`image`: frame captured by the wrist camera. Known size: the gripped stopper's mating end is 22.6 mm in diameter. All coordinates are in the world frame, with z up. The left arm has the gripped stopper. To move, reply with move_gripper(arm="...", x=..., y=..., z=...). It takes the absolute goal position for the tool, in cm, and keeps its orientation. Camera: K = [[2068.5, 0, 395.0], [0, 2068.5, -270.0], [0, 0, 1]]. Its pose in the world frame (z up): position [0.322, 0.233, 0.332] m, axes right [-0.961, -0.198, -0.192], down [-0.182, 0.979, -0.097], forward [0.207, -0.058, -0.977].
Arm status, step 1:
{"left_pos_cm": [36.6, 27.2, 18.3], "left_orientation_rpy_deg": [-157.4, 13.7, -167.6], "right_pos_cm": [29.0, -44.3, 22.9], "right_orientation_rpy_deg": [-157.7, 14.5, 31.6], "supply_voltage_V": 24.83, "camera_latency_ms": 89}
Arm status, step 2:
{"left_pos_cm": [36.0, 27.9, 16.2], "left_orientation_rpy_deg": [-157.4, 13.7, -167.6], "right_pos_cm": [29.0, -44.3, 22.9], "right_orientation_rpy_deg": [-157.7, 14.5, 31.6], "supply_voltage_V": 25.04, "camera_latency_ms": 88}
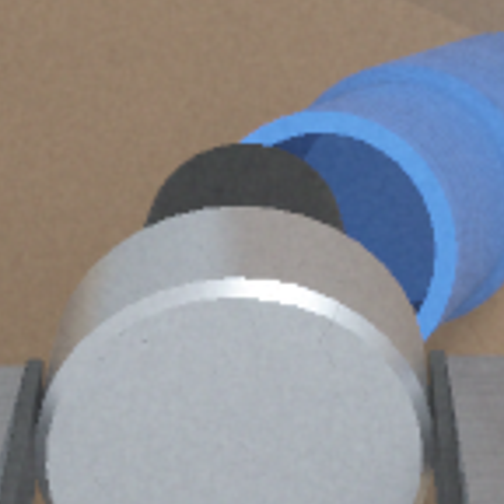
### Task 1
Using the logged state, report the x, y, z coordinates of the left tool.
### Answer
[36.0, 27.9, 16.2]
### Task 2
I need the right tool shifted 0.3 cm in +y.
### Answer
move_gripper(arm="right", x=29.0, y=-44.0, z=22.9)
